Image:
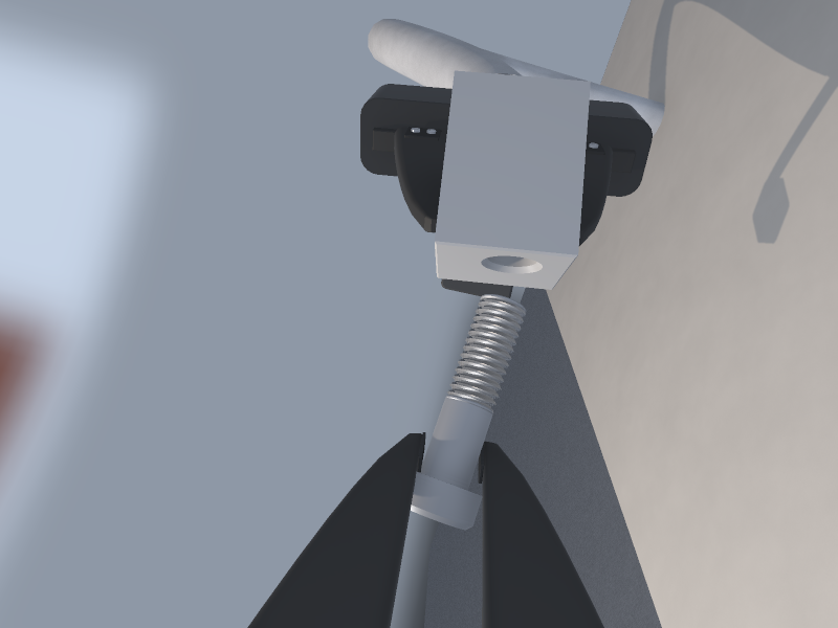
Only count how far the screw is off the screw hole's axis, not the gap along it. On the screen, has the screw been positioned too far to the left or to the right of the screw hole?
It has been positioned too far to the left.
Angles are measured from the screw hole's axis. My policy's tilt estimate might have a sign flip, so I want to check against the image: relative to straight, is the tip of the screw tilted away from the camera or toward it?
The tip is tilted away from the camera.
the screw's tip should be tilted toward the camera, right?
yes
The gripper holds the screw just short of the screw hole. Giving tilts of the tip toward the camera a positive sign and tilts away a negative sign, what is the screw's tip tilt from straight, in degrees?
-5.5°
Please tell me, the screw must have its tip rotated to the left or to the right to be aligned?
To the left.
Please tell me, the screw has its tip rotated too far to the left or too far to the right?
Too far to the right.
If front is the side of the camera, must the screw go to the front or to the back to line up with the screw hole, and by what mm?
To the back, 13 mm.
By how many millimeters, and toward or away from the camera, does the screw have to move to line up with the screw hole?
13 mm away from the camera.
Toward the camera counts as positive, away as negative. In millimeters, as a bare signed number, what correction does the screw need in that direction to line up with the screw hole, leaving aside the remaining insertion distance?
-13
